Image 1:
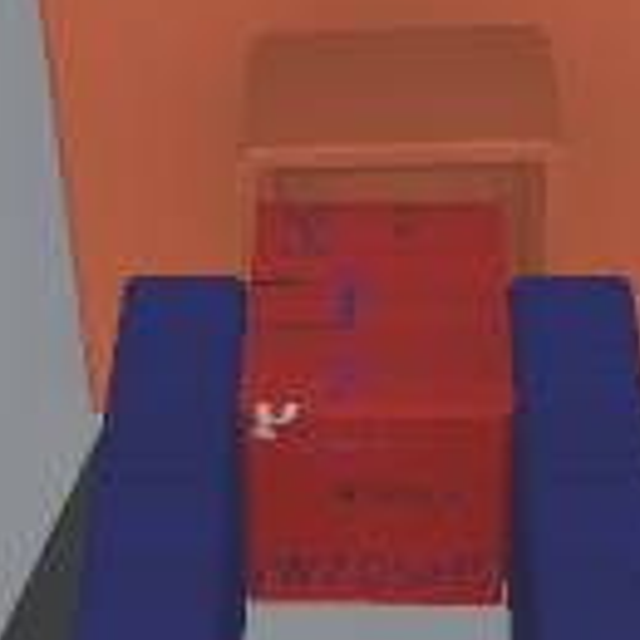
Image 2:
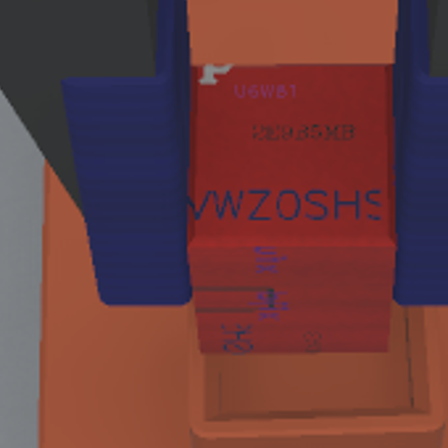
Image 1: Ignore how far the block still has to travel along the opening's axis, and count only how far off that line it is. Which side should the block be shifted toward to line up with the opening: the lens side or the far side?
the far side

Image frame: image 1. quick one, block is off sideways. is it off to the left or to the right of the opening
to the left

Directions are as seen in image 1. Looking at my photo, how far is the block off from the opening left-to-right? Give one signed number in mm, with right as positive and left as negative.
-2 mm

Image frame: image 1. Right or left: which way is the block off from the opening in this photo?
It's off to the left.

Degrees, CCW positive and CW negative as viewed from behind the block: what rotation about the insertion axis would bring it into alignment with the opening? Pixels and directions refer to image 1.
2°

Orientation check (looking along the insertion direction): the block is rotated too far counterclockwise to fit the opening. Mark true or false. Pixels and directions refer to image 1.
False

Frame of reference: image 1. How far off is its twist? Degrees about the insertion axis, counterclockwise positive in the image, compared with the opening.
-2

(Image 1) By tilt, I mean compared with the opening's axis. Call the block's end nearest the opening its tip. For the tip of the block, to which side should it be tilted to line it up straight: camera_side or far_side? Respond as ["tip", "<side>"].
["tip", "far_side"]
